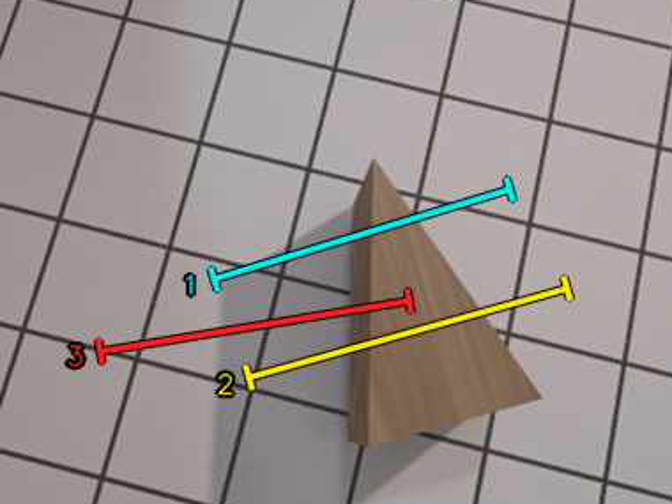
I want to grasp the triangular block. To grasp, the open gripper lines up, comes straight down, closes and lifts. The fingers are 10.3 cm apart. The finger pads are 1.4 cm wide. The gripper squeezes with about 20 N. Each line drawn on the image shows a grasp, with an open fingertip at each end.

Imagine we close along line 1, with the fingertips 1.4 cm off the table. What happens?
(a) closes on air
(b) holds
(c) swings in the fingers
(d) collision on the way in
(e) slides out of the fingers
b
